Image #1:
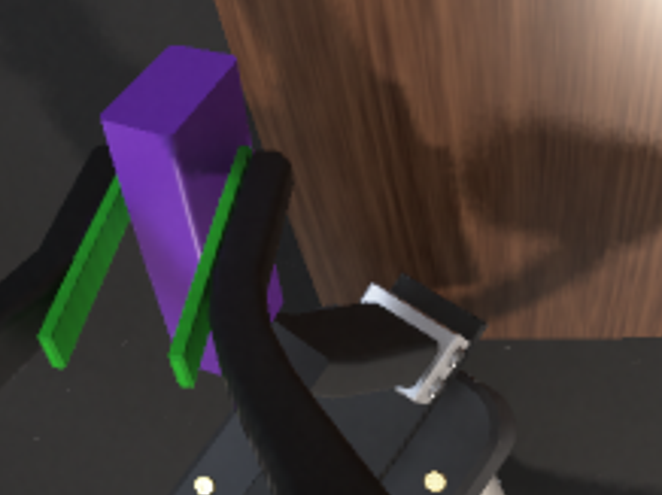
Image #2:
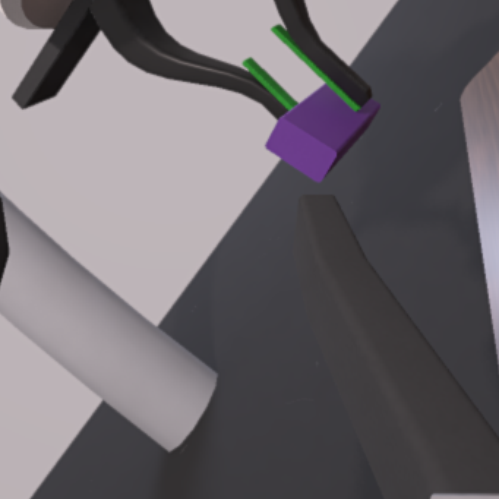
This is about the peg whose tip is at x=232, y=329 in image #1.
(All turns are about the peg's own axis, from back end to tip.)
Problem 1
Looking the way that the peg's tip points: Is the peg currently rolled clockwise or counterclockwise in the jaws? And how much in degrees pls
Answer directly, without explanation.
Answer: Clockwise, 14°
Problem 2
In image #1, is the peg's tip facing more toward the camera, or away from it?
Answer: Away
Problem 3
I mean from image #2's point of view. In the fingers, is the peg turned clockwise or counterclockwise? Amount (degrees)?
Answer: Counterclockwise, 14°
